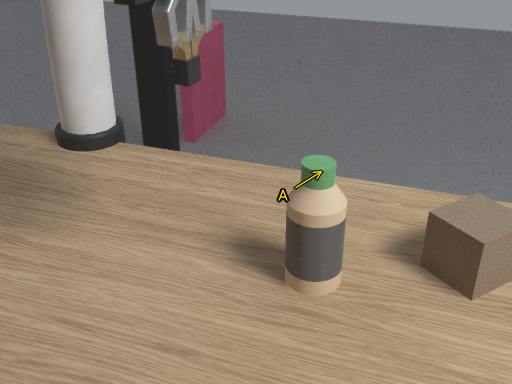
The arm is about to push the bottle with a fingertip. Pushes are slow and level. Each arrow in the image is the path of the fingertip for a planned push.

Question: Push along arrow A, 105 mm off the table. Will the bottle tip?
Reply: Yes.
